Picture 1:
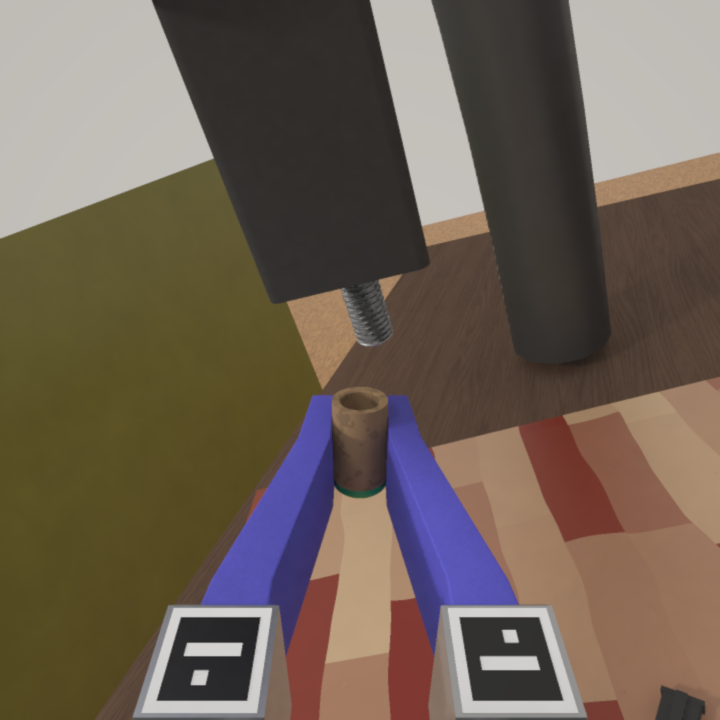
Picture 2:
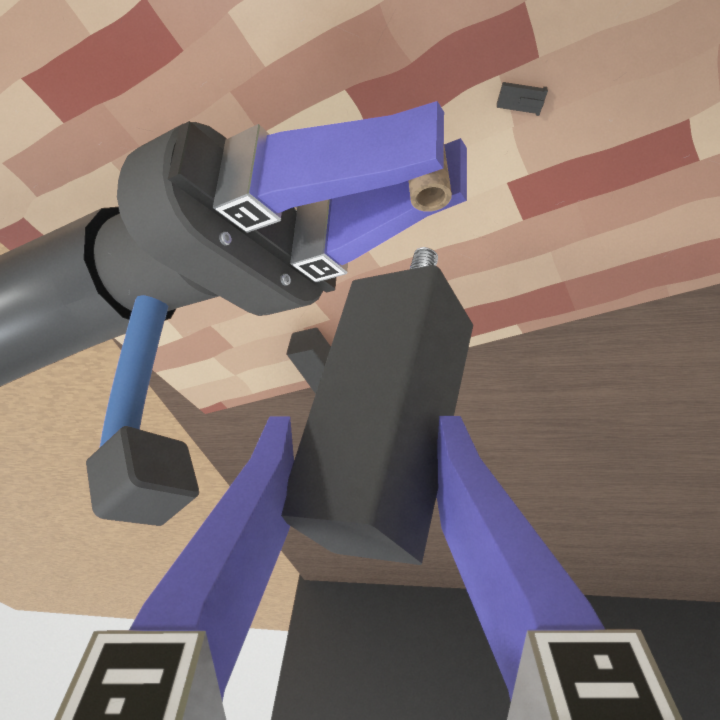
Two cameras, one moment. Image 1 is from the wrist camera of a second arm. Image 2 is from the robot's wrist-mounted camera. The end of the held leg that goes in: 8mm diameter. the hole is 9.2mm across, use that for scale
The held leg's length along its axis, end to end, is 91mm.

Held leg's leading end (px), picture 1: (375,336)
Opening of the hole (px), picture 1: (359,399)
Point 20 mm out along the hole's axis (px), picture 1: (359,318)
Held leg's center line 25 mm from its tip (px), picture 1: (342,227)
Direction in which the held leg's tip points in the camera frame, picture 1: [0.26, 0.78, 0.57]
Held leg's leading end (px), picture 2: (426,255)
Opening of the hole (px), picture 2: (431,198)
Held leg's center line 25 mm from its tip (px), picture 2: (409,317)
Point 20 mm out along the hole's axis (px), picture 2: (437,249)
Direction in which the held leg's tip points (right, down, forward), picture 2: [0.26, -0.82, 0.51]
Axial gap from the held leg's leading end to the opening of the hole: 18.0 mm
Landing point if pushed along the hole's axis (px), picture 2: (420,210)
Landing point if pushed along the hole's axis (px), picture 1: (374,411)

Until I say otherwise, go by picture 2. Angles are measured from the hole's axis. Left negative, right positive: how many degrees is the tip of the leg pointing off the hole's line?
16°

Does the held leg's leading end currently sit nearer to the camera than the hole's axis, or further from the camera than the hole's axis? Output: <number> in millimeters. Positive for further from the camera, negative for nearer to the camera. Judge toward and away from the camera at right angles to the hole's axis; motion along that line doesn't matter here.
5.0

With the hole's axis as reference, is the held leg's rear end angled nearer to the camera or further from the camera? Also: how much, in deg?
Nearer, 10°

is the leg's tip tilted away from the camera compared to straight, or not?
yes

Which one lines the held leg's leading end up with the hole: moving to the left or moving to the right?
Right

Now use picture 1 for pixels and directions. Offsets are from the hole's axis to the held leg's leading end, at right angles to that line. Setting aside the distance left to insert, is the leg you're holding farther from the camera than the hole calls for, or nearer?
Nearer

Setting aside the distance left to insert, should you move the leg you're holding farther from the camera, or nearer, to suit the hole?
Farther
